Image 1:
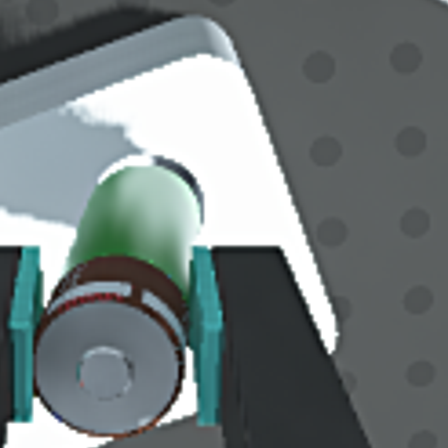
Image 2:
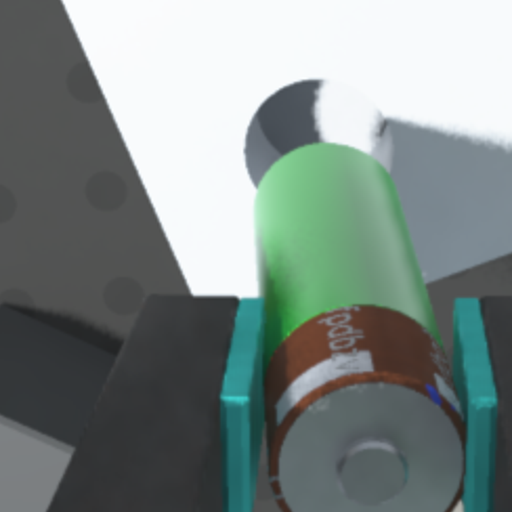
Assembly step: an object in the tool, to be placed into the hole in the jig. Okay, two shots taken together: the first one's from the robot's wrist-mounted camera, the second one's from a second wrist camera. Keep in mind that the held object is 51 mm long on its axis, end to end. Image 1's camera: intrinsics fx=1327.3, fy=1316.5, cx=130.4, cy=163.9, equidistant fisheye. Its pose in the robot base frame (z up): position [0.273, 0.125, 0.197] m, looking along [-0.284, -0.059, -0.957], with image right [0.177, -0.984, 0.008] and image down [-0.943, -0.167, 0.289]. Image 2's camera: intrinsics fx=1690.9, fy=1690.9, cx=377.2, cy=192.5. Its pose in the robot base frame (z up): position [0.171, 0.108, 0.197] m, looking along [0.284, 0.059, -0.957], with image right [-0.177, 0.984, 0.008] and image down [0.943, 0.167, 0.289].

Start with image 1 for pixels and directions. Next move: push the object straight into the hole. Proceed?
Not yet. Tilt the object's tail end 4.5° right and 3.7° away from the camera, pivoting on its tip. Move the object 1 mm right and 3 mm away from the camera. Then push it straight in.
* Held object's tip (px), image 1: [142, 218]
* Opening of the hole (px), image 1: [149, 208]
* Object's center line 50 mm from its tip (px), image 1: [105, 369]
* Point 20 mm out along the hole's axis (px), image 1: [152, 262]
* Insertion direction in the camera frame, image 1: [-0.01, -0.29, 0.96]
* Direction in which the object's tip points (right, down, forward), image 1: [0.07, -0.23, 0.97]
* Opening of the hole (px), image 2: [318, 151]
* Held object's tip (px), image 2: [326, 211]
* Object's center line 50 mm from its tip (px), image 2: [371, 466]
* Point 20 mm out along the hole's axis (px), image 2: [313, 209]
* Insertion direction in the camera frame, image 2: [-0.01, -0.29, 0.96]
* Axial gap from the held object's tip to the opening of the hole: 12 mm
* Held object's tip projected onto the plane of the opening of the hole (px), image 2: [328, 177]
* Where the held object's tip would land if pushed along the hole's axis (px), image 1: [141, 189]

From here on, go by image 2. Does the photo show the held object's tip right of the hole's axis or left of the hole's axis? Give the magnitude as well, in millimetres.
Right, 1 mm

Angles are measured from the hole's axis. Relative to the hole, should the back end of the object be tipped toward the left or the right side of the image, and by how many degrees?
Toward the left side, 5.0 degrees

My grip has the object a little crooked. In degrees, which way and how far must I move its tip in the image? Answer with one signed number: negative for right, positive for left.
-5.0°
